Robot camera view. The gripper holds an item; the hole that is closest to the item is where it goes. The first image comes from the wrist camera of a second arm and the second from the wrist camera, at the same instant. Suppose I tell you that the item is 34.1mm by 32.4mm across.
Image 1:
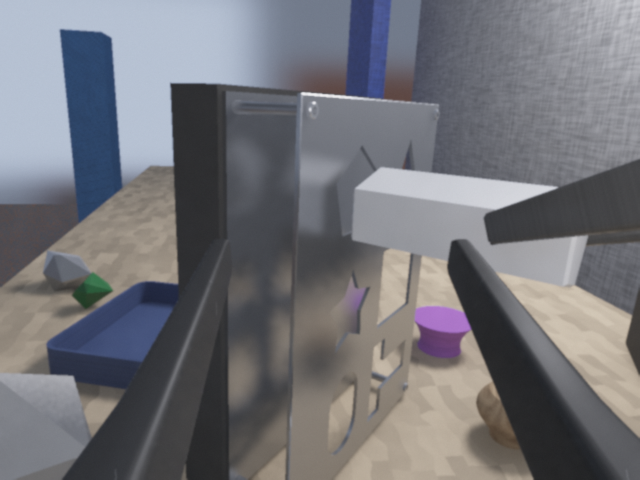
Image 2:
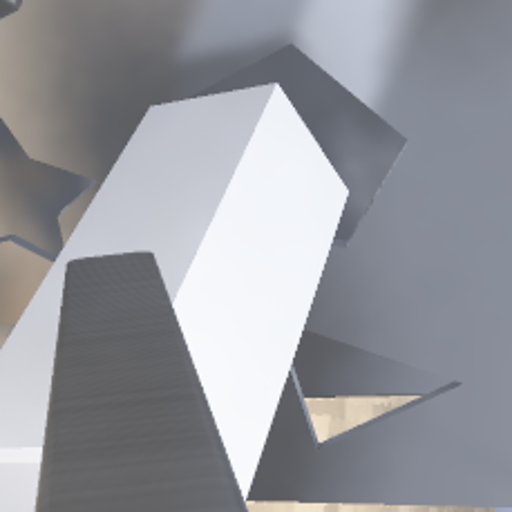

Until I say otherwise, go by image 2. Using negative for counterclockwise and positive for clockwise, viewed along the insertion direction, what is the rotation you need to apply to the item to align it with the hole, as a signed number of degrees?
-17°
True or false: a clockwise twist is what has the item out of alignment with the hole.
True
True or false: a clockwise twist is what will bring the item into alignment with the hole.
False
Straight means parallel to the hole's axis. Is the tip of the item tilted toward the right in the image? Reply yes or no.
yes
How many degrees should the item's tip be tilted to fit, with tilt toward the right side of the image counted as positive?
-2°
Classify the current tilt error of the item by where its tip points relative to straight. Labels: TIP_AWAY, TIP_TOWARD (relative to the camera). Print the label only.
TIP_AWAY
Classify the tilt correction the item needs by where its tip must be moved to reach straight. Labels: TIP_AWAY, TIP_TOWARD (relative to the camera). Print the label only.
TIP_TOWARD
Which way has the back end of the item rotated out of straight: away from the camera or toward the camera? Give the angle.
Toward the camera, 3°
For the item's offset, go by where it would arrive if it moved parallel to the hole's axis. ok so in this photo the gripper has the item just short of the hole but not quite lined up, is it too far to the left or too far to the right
too far to the left
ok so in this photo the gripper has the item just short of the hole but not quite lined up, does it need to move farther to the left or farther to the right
farther to the right
